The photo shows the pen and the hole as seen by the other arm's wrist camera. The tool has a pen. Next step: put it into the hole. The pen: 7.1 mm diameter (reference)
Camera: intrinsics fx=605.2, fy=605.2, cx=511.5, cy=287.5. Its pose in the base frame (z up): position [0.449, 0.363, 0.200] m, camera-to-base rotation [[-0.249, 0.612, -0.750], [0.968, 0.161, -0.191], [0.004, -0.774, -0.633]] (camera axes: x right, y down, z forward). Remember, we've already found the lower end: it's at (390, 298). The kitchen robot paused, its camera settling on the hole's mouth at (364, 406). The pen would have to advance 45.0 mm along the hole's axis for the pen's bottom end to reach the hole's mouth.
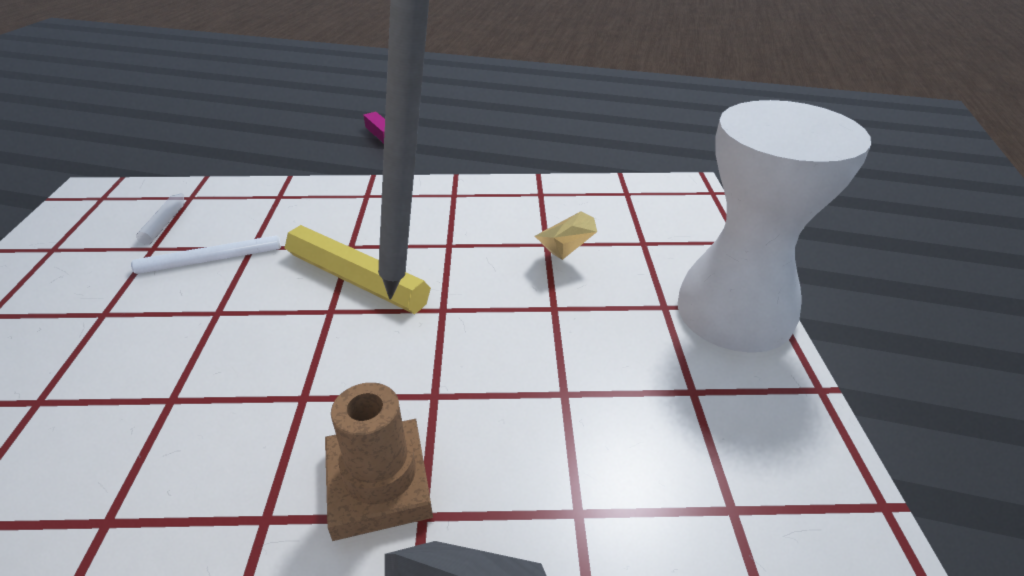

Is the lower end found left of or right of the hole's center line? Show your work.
Lower end at (390, 298), hole at (364, 406)
Gap along the axis ≈ 45.0 mm
Pushed straight in, it lands at (407, 404)
Its miss has a component of 42.2 px right
Scale that way ≈ 3.19 px/mm
Offset = 42.2 / 3.19 = 13.2 mm
Final answer: Right
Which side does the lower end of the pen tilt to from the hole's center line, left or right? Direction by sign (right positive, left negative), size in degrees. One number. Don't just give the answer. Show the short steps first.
Lower end at (390, 298)
50 mm back along its center line: (400, 137)
If it were straight, that would be at (362, 127)
The difference has a component of 34.5 px right
At about 4.56 px/mm, that's 34.5 / 4.56 = 7.6 mm
Its upper end leans asin(7.6 / 50) = 9° that way, so its lower end points left
Final answer: -9
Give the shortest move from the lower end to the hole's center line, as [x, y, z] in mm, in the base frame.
[4.2, -13.0, 0.0]
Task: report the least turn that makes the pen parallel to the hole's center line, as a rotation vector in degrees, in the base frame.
[11, -1, 0]
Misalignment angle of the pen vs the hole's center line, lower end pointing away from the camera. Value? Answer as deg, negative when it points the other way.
6
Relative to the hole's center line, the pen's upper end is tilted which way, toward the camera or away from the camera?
Toward
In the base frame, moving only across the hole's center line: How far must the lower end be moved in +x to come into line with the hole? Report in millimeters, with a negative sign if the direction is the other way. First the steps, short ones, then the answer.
Move right ≈ -13.2 mm, along [-0.53, 0.85, 0.00]
Move away from the camera ≈ 3.3 mm, along [-0.85, -0.53, 0.00]
x: -13.2 × -0.53 + 3.3 × -0.85 = 4.2 mm
Final answer: 4.2
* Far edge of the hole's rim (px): (362, 393)
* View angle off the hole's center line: 41°
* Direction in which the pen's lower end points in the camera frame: [-0.18, 0.72, 0.67]
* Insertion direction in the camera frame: [0.00, 0.77, 0.63]
